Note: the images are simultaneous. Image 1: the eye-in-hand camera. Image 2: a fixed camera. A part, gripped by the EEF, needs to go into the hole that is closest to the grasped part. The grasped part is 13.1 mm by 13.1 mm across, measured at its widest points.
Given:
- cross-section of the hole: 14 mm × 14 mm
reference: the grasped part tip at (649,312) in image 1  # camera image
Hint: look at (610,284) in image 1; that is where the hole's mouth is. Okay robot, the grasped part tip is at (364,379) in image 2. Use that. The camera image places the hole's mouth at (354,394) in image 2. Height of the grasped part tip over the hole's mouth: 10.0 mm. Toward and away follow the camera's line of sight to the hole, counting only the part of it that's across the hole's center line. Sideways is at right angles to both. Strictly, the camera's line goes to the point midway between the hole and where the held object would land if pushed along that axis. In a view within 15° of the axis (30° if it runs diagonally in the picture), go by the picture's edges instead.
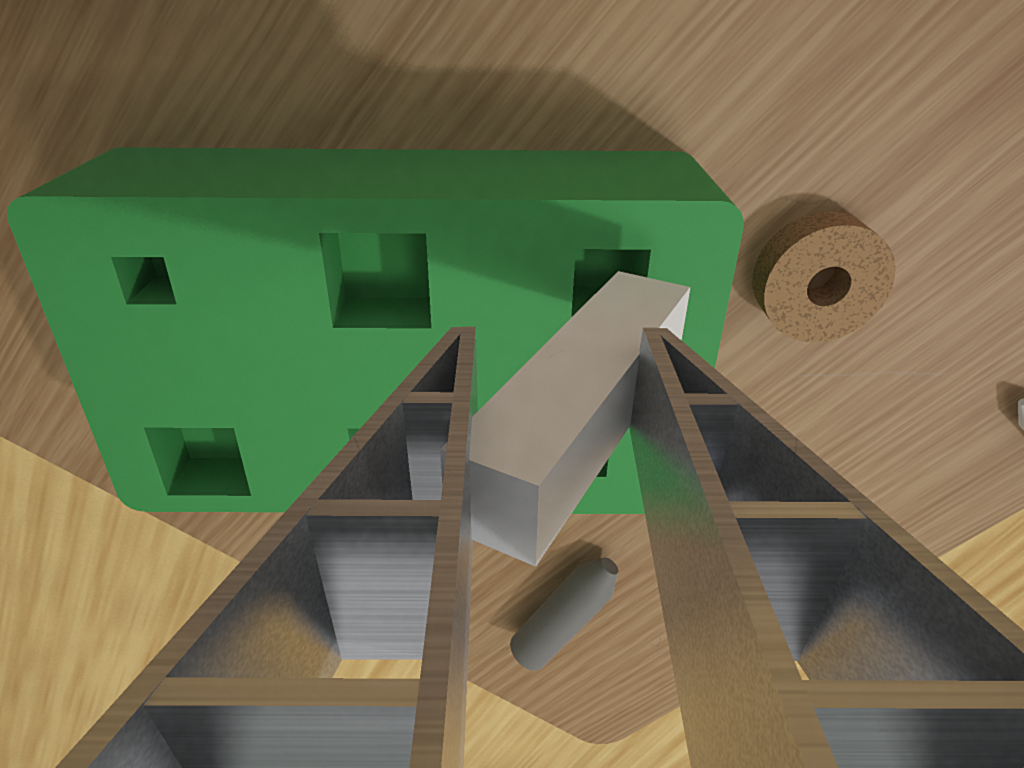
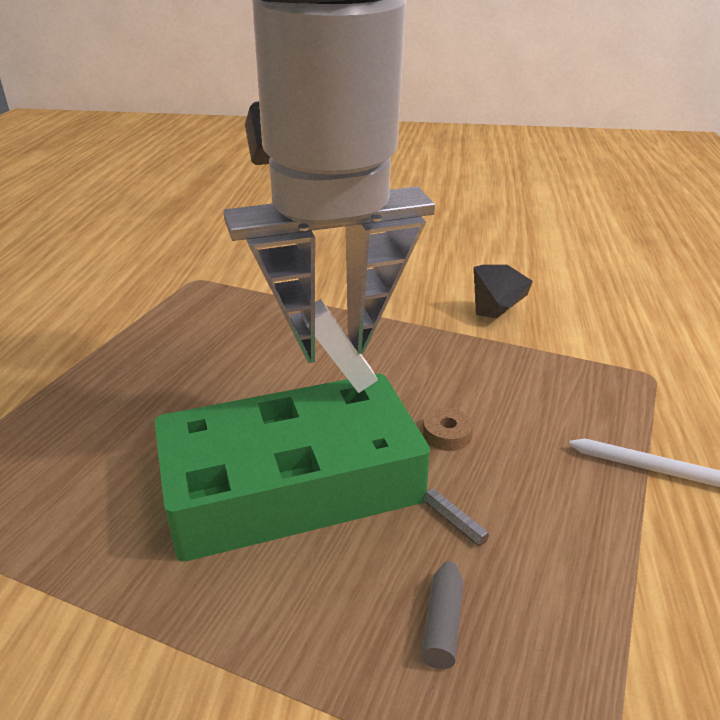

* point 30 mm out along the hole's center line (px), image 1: (634,364)
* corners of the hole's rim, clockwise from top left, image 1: (575,249), (651,249), (642,317), (571,316)
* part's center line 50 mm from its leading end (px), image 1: (516,473)
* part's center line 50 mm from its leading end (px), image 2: (320,321)
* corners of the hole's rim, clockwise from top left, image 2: (339,390), (362,385), (369,399), (346,404)
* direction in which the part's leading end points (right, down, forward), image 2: [0.46, 0.63, 0.63]
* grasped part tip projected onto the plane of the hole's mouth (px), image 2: (364,394)
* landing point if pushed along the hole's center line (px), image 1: (639,289)
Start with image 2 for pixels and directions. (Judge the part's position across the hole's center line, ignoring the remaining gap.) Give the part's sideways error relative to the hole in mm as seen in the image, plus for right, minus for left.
+6 mm
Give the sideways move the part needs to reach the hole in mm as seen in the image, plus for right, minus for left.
-6 mm
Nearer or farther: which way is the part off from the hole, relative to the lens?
Farther
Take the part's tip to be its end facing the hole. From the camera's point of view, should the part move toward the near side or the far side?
Toward the near side.
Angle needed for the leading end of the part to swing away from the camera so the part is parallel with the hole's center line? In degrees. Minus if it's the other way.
-11
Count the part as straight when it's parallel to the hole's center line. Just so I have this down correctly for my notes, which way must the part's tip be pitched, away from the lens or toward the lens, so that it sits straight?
Toward
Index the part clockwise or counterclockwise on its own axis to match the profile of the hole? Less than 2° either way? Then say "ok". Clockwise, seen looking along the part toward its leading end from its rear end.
ok
